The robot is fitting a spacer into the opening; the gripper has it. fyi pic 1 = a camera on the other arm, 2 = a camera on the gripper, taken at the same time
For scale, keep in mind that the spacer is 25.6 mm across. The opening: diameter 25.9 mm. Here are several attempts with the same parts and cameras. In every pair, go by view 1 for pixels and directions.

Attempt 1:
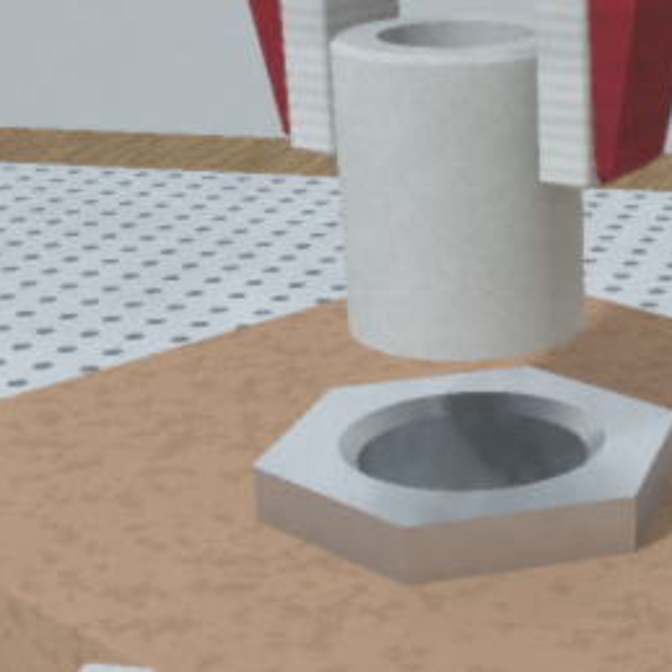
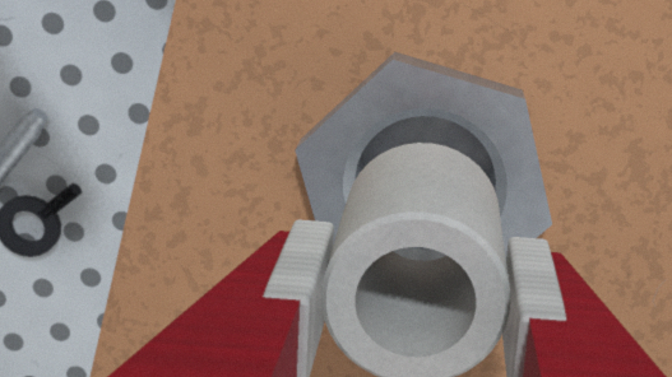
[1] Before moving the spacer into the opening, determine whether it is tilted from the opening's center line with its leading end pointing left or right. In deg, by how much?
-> 0 degrees
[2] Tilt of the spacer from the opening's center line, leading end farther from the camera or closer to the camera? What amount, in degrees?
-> 0 degrees
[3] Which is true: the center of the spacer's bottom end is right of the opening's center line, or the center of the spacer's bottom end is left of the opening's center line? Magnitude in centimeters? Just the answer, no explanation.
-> 0.00 cm
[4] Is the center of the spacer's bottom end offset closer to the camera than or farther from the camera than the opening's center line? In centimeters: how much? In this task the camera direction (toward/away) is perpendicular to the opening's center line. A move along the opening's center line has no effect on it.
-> 0.00 cm
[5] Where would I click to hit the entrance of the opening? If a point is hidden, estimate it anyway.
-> (472, 438)
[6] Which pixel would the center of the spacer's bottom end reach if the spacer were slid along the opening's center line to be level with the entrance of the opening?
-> (472, 438)
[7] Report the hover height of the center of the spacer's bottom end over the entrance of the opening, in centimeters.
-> 1.37

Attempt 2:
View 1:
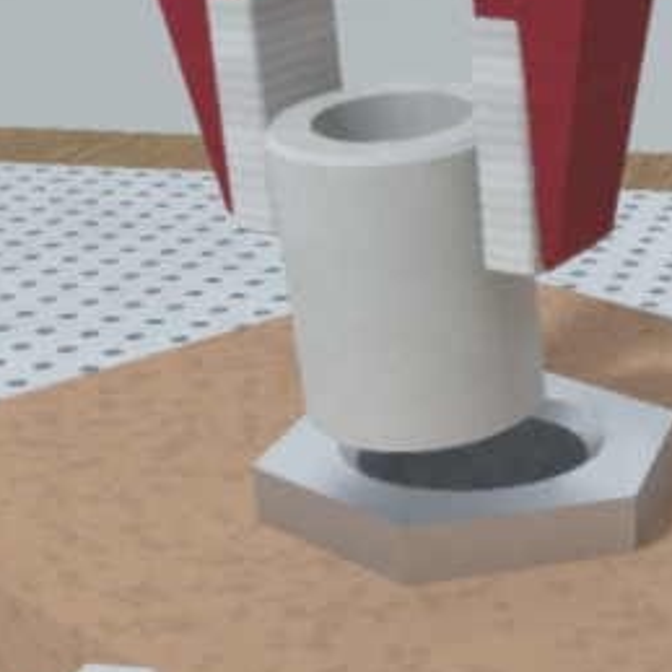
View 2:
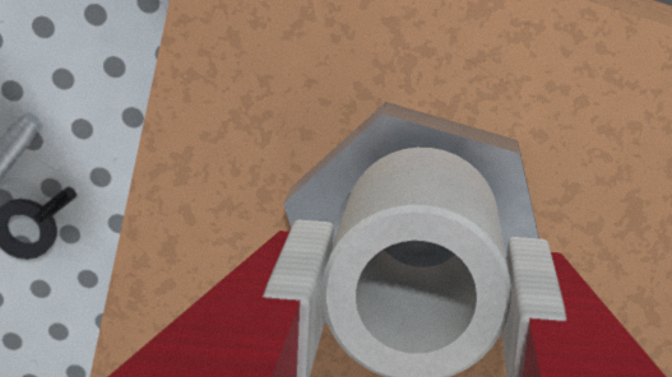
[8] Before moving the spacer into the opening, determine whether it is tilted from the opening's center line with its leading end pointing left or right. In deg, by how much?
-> 4 degrees right
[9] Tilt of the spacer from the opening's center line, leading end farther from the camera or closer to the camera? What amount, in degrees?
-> 5 degrees farther
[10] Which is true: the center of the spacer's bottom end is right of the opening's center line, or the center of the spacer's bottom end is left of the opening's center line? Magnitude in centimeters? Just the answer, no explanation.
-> 0.47 cm left
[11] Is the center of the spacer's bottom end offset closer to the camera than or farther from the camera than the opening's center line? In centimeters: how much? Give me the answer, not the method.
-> 0.56 cm closer
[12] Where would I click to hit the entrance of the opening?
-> (472, 438)
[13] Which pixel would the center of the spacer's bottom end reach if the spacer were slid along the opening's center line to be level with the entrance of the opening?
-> (429, 459)
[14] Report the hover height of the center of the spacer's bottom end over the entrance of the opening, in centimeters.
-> 0.73

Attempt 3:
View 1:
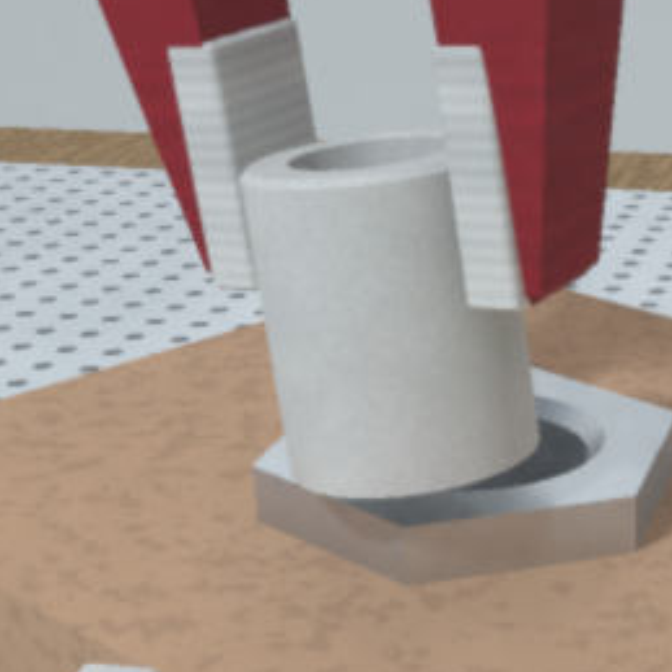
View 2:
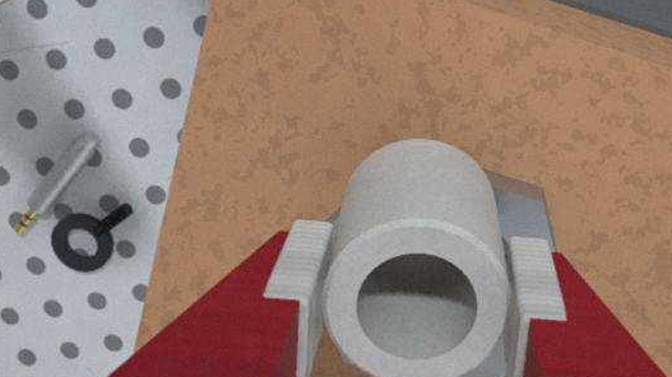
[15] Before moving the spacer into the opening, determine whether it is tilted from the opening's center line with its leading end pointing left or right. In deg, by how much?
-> 5 degrees right
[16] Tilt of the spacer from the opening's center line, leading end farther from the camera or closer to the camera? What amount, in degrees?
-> 4 degrees closer
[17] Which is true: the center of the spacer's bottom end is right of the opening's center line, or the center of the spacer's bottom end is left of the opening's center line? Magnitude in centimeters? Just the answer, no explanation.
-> 0.61 cm left
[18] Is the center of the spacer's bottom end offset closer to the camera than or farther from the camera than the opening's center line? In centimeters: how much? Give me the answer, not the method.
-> 1.55 cm closer
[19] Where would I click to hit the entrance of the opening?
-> (472, 438)
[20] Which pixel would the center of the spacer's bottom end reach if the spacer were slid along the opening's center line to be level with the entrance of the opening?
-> (418, 496)
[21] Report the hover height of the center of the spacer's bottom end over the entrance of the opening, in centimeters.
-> 0.49

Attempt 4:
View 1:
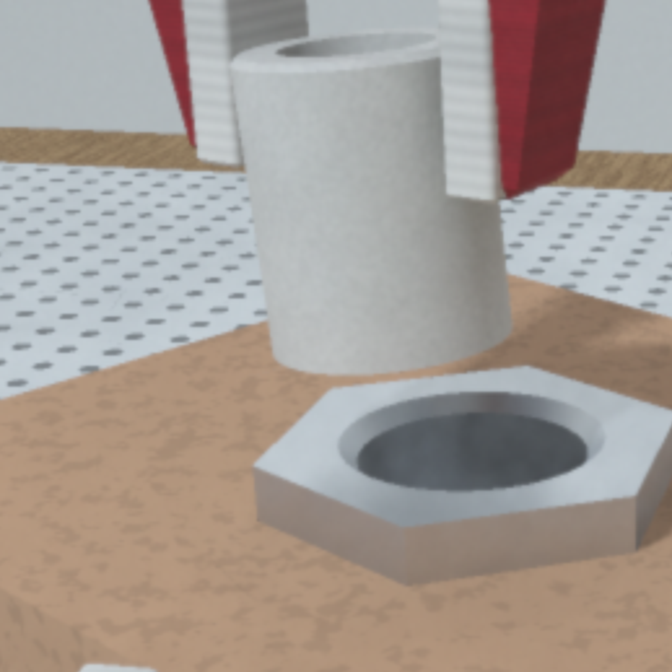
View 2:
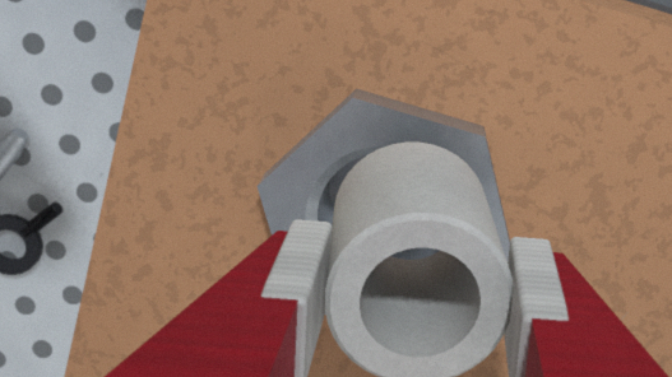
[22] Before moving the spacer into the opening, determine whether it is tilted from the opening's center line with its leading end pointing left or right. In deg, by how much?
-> 4 degrees right
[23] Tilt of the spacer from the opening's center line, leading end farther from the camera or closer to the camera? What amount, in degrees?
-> 3 degrees closer
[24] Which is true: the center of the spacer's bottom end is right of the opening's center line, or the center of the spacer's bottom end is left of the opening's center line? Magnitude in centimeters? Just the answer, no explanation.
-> 0.80 cm left
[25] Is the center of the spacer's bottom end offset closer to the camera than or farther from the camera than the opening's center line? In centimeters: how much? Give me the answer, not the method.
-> 0.33 cm closer
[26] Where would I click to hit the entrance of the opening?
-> (472, 438)
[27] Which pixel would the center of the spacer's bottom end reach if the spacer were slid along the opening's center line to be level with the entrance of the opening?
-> (399, 452)
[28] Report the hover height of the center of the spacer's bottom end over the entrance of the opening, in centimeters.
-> 1.32

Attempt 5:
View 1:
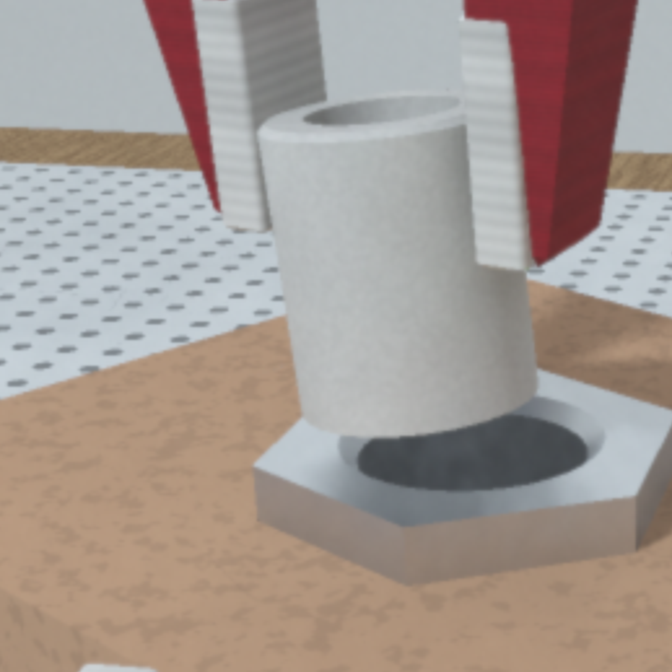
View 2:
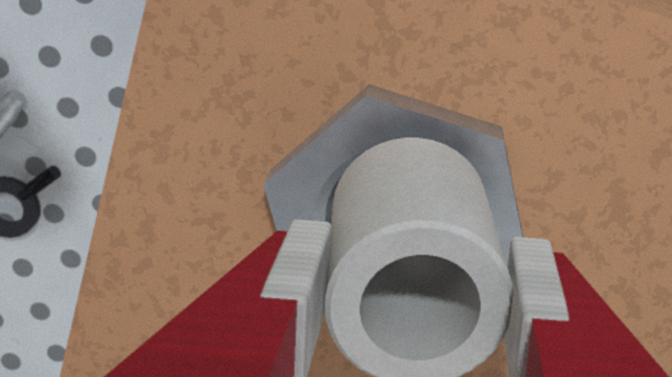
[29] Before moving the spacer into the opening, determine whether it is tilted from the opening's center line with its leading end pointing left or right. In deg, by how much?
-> 5 degrees right
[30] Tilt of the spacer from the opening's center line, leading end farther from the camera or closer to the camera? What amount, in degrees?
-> 3 degrees closer
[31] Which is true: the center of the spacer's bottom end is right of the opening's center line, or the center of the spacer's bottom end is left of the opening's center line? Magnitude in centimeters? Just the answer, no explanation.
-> 0.54 cm left
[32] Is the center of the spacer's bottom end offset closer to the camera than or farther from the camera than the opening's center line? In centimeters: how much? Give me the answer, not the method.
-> 0.41 cm closer
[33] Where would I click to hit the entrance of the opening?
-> (472, 438)
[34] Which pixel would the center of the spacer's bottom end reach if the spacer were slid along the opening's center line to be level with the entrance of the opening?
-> (424, 454)
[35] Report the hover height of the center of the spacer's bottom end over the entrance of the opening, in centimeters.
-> 0.67

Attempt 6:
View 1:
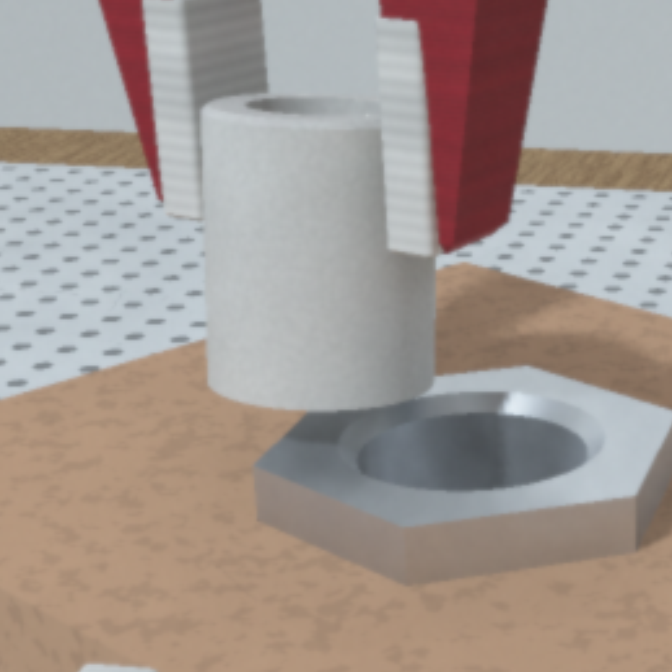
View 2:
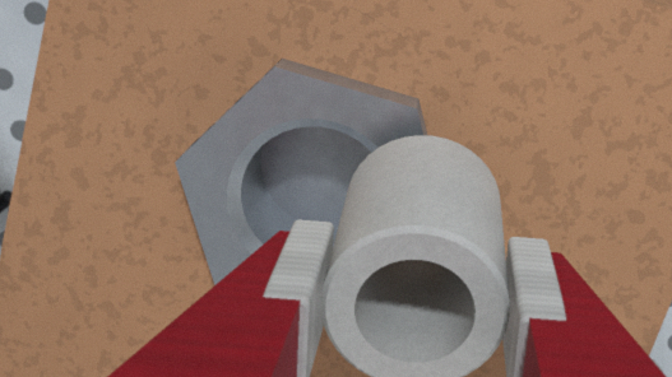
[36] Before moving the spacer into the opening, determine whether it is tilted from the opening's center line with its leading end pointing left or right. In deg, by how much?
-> 4 degrees left
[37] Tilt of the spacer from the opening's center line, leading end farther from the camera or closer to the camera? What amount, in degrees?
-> 5 degrees closer
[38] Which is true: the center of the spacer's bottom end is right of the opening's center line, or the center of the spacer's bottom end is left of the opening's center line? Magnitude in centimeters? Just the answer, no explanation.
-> 1.64 cm left
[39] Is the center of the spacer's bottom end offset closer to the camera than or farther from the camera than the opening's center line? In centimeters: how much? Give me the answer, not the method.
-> 0.93 cm farther
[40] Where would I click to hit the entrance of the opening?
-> (472, 438)
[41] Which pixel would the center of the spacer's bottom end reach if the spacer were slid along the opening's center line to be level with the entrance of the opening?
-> (324, 416)
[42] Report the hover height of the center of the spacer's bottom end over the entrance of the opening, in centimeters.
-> 0.45
